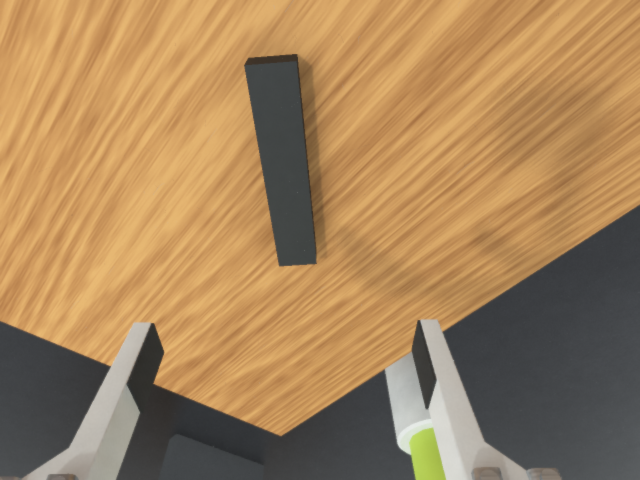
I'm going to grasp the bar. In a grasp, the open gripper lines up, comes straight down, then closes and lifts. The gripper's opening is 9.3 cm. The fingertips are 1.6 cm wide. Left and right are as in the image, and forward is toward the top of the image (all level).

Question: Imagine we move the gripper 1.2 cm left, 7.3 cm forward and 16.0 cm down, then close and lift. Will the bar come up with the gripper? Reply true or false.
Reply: false

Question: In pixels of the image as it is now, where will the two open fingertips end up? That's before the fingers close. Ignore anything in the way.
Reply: (192, 33) and (354, 33)
